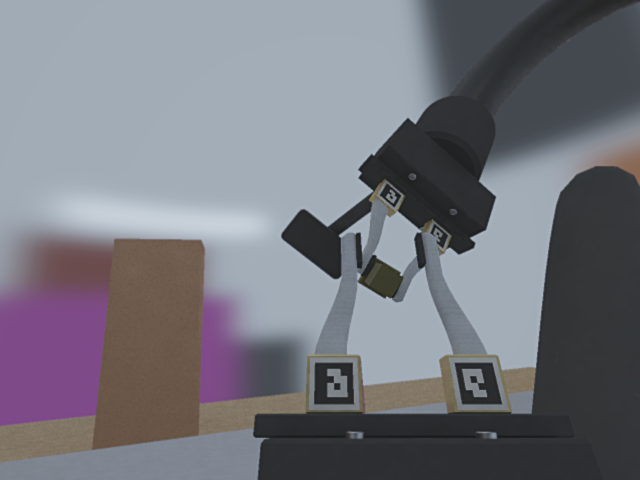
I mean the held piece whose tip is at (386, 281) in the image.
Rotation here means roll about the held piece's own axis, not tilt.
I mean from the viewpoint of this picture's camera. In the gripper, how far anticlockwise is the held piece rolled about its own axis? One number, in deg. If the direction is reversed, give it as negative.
7.2
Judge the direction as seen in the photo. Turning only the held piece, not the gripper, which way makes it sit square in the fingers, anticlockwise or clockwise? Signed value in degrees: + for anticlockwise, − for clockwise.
-7.2
